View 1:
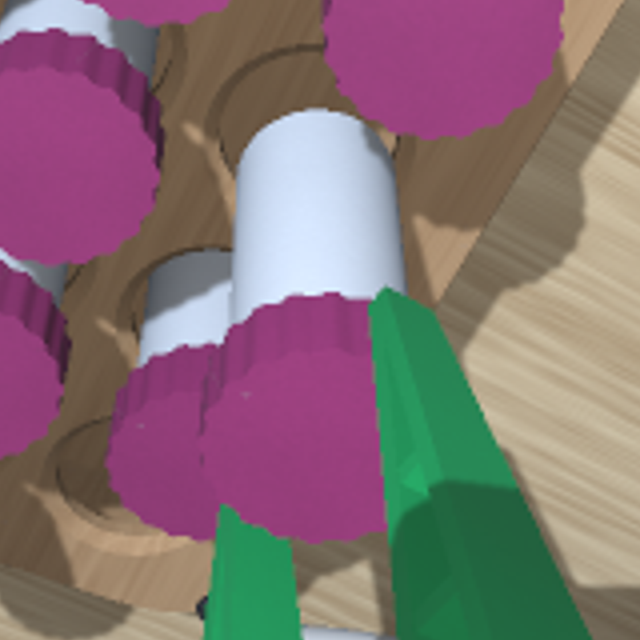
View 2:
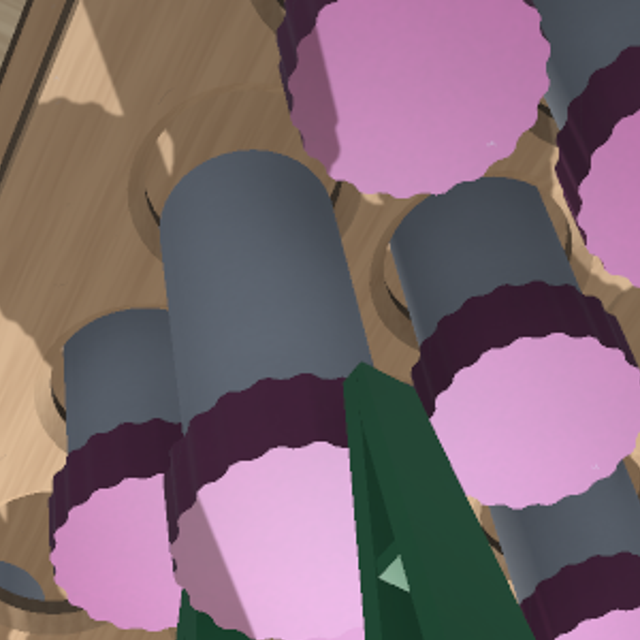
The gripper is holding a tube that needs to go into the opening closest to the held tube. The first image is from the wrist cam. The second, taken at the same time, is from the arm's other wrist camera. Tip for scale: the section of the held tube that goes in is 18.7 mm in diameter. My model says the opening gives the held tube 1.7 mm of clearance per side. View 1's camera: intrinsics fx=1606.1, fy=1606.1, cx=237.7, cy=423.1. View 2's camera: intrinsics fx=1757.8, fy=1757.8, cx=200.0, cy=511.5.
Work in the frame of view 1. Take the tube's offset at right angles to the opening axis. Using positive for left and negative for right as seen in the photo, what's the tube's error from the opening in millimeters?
-0.7 mm
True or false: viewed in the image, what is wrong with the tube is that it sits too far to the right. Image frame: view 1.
True
